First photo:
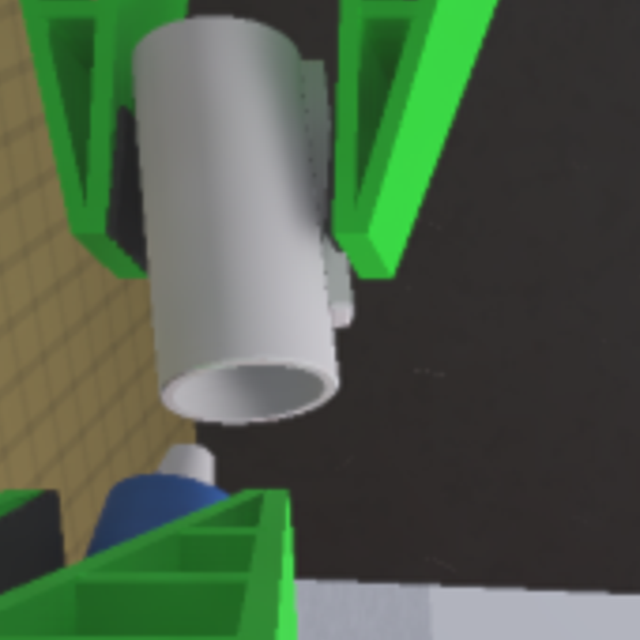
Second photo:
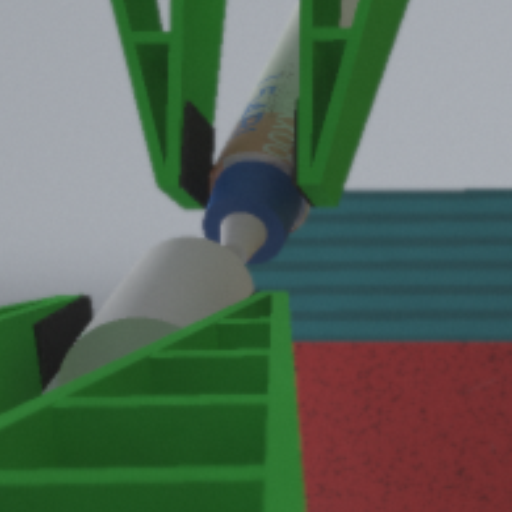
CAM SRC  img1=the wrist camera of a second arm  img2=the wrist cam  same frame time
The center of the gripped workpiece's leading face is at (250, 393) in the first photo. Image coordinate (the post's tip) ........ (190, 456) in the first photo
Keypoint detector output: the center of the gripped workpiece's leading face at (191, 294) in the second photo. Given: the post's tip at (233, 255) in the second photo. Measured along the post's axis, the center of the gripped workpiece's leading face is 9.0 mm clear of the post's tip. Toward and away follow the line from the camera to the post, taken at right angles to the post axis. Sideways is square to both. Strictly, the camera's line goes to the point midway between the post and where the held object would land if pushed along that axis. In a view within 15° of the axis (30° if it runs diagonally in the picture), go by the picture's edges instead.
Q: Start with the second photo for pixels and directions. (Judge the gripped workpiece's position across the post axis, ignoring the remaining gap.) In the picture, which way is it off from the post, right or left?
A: left
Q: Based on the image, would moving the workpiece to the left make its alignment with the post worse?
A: Yes
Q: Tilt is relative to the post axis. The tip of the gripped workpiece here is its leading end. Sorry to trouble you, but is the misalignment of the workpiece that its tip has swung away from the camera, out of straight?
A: Yes
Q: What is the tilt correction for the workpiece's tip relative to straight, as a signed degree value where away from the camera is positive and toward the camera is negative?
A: -22°
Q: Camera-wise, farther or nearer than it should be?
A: Farther
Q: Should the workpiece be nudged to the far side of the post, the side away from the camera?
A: No
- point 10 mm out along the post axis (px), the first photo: (209, 380)
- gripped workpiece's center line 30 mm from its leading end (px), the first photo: (225, 140)
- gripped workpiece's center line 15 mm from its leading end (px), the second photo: (175, 325)
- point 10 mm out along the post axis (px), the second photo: (217, 293)
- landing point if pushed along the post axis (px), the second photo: (207, 260)
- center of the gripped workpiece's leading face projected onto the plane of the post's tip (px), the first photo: (234, 461)
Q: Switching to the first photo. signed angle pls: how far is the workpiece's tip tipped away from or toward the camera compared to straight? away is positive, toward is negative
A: +14°
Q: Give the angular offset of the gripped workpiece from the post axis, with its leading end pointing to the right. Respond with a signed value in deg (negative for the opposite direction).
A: 17
